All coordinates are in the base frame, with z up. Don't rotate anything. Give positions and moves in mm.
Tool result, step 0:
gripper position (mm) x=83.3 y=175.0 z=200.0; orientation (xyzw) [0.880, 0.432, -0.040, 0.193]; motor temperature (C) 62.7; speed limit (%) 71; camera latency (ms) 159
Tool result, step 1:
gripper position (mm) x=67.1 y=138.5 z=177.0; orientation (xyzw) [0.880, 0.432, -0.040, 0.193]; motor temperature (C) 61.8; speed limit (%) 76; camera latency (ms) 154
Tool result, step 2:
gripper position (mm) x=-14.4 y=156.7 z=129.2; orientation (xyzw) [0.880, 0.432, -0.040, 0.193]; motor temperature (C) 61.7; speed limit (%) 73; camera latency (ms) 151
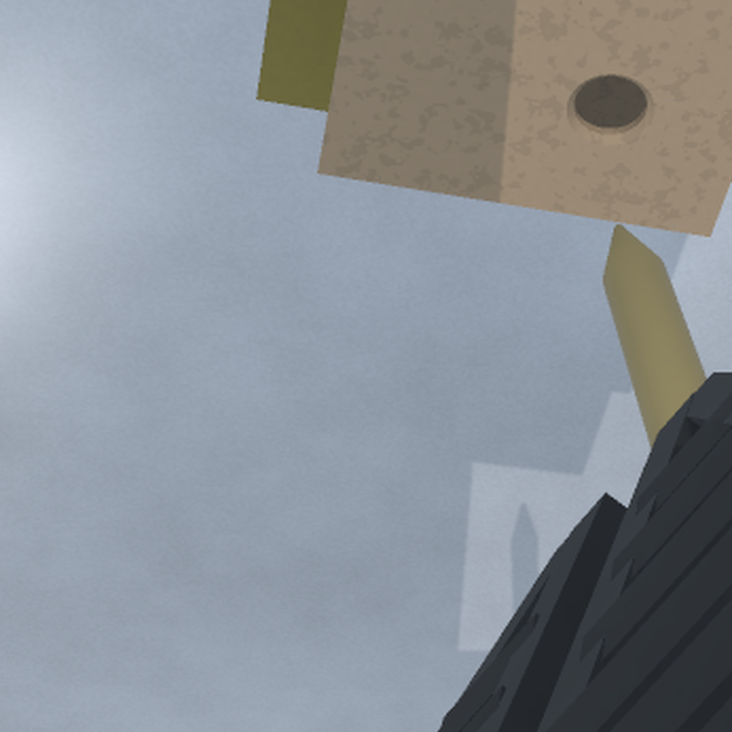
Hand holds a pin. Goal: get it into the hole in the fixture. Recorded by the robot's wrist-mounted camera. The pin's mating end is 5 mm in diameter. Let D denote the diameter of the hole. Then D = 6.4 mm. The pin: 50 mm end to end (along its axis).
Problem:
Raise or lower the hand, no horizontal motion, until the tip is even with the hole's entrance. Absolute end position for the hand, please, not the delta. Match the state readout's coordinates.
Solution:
x=-14.4 y=156.7 z=117.6

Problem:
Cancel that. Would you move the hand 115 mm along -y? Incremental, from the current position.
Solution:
x=0.0 y=-115.0 z=0.0
